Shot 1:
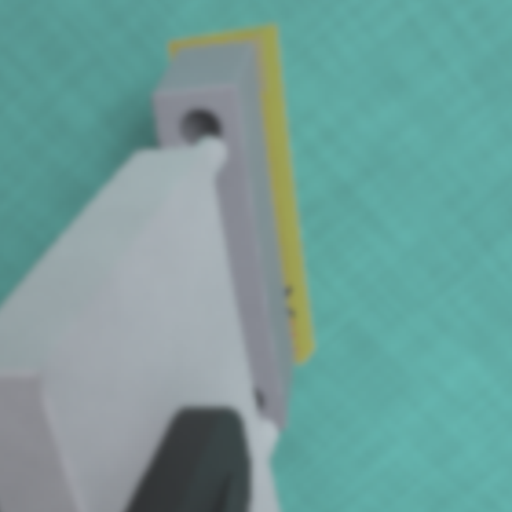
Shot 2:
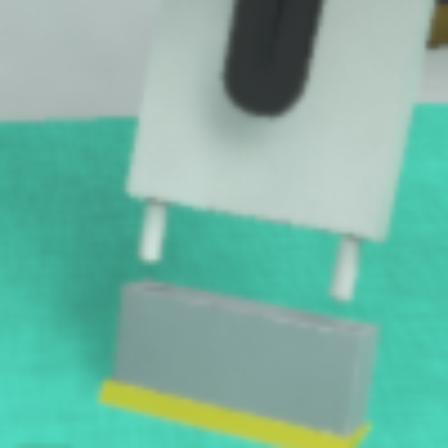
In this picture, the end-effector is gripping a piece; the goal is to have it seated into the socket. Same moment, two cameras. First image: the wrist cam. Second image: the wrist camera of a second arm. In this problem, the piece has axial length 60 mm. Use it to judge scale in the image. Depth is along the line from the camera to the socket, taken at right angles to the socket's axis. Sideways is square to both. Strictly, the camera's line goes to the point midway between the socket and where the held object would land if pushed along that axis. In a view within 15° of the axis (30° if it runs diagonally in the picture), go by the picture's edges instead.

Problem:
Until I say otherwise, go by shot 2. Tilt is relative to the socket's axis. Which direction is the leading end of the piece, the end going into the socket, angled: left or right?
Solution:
left

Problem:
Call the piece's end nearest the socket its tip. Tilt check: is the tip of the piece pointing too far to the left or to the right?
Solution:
left

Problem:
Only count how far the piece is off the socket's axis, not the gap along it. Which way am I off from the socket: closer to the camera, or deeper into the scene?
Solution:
Closer to the camera.

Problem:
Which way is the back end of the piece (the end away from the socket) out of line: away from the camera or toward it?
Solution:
Away from the camera

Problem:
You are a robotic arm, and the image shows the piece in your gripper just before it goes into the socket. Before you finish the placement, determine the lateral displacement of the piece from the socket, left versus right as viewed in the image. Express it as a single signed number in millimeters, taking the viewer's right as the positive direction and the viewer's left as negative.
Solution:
-2.1 mm

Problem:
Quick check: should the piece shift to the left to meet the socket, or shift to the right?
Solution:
It should shift to the right.

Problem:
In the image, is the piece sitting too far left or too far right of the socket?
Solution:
Left
